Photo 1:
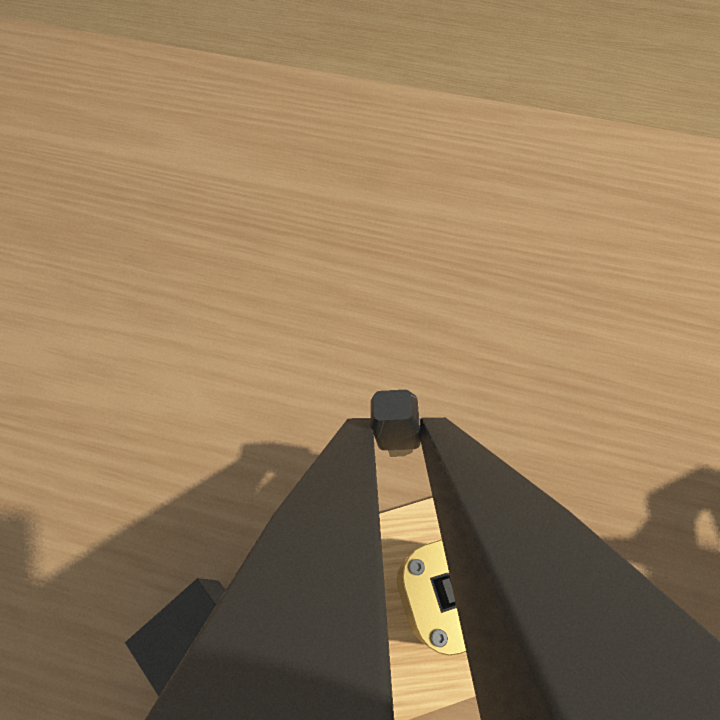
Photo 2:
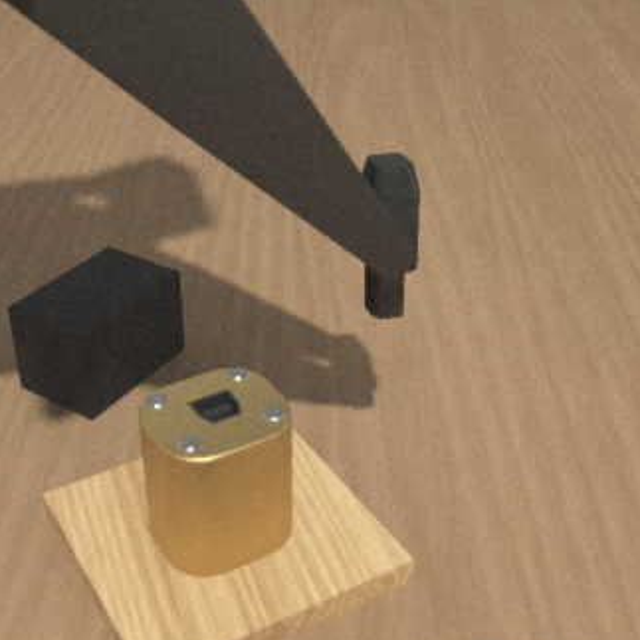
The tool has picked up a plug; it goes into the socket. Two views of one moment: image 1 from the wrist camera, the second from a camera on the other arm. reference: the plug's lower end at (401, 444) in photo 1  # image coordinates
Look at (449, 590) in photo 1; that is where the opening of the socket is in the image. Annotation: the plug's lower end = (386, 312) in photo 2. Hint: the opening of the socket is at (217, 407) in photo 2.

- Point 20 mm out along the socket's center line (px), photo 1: (461, 589)
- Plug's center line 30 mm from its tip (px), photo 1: (394, 412)
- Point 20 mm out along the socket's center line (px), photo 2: (213, 330)
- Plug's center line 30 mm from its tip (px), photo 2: (389, 187)
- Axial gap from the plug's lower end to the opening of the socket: 9 mm
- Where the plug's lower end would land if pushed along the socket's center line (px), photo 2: (384, 345)
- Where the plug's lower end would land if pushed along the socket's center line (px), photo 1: (399, 451)

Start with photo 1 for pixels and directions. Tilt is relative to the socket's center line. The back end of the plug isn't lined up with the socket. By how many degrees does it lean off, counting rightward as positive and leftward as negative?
-7°

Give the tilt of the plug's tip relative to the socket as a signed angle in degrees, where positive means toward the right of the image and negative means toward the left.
+7°

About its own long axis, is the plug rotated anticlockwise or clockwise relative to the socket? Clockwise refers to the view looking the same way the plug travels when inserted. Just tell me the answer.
Clockwise

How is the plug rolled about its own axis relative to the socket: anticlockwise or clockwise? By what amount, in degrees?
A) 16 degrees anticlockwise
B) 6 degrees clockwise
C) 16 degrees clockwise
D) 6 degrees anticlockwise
C

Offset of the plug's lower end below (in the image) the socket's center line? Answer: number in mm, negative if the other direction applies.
-42
